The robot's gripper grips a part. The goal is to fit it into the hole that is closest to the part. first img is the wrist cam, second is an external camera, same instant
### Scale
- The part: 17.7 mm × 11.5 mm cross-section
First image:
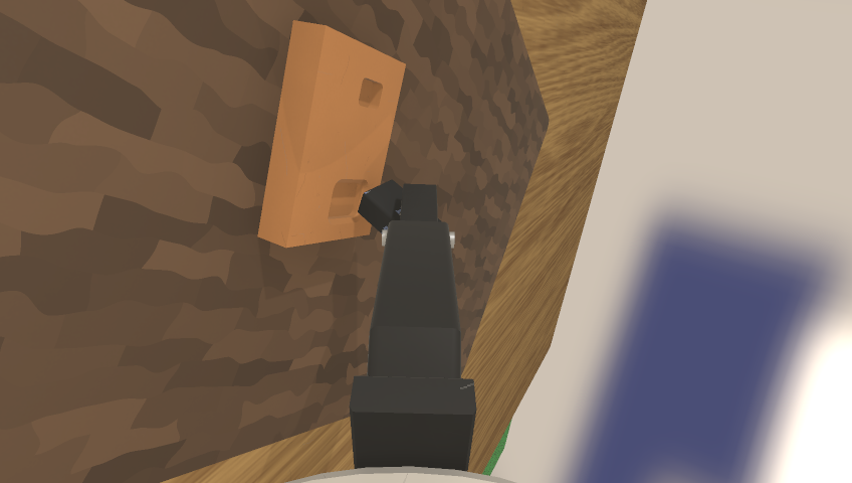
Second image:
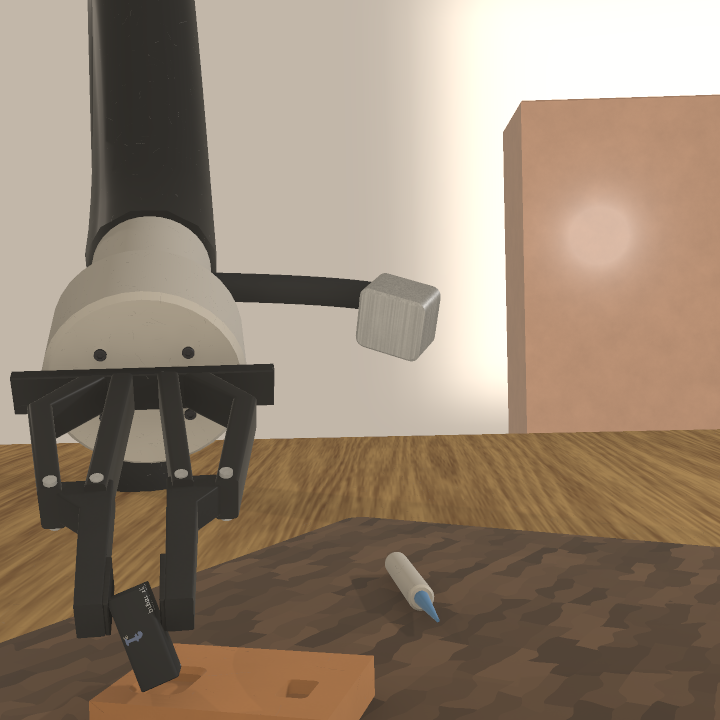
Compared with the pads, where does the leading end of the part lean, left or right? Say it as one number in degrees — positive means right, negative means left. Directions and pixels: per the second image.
20
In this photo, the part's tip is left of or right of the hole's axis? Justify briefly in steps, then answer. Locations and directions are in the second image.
Leading end at [162, 679], hole at [168, 679]
Gap along the axis ≈ 4.2 mm
Pushed straight in, it lands at [162, 693]
Its miss has a component of 6.5 px left
Scale that way ≈ 3.4 px/mm
Offset = 6.5 / 3.4 = 1.9 mm
Final answer: Left
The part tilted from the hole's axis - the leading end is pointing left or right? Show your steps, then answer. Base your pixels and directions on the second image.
Leading end at [162, 679]
20 mm back along its center line: [137, 615]
If it were straight, that would be at [160, 612]
The difference has a component of 22.8 px left
At about 3.47 px/mm, that's 22.8 / 3.47 = 6.6 mm
Its tail end leans asin(6.6 / 20) = 19° that way, so its leading end points right
Final answer: Right
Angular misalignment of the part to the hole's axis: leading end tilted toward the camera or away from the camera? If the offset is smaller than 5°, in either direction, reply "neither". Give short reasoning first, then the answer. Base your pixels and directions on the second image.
If it were straight, the part would be seen about 71° from end-on
It's seen about 82° from end-on
Its tail end leans 82 - 71 = 11° away from the camera, so its leading end points toward the camera
Final answer: Toward
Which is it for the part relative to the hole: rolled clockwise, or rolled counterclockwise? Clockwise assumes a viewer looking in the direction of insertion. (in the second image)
Counterclockwise
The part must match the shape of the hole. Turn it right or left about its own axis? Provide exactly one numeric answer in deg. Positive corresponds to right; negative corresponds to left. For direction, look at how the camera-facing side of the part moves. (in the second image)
-24
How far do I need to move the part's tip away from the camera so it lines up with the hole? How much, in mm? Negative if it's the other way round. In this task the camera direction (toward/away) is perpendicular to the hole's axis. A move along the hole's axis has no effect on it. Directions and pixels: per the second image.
11.7
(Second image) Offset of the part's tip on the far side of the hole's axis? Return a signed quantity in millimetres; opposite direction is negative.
-11.7
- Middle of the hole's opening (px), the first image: [349, 201]
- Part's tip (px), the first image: [375, 195]
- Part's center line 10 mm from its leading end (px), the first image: [392, 210]
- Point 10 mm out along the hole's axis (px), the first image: [370, 208]
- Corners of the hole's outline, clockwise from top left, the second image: [131, 689], [162, 666], [203, 669], [175, 693]
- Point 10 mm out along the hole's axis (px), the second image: [167, 647]
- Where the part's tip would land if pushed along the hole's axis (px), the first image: [366, 192]
